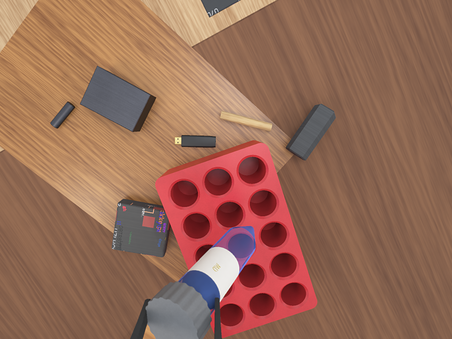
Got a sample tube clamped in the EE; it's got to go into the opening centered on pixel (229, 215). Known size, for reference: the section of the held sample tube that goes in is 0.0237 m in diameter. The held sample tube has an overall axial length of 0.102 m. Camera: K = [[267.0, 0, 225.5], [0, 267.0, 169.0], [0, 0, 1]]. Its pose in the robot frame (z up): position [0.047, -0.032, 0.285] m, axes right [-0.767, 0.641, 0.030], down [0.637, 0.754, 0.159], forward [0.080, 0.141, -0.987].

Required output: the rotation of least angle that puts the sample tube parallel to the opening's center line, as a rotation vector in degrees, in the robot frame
[-13, -25, 0]
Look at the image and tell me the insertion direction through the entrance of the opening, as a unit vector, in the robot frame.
[0.00, 0.00, -1.00]
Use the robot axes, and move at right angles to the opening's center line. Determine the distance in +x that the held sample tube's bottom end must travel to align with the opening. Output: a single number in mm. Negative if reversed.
12.2
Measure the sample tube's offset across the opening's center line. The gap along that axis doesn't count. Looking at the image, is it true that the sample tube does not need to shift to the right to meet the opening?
Yes
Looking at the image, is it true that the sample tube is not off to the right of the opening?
No
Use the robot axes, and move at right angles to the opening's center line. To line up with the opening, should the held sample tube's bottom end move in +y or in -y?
-y
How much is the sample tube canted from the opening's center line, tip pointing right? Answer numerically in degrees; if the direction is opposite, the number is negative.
28
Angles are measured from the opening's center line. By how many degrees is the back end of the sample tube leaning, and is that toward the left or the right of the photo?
28°, toward the left.
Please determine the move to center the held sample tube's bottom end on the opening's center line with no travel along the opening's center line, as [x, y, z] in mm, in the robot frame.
[12.2, -8.1, 0.0]
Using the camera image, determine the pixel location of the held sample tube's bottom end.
(250, 229)
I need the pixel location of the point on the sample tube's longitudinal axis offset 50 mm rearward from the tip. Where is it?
(222, 264)
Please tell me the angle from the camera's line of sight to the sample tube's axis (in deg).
34°
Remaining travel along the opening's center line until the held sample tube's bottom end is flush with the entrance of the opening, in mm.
Unclear from this far: probably 31 to 57 mm. A closer look would settle it.
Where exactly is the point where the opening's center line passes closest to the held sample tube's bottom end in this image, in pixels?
(232, 231)
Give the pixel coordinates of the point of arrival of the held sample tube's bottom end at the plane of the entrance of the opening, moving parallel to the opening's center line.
(245, 213)
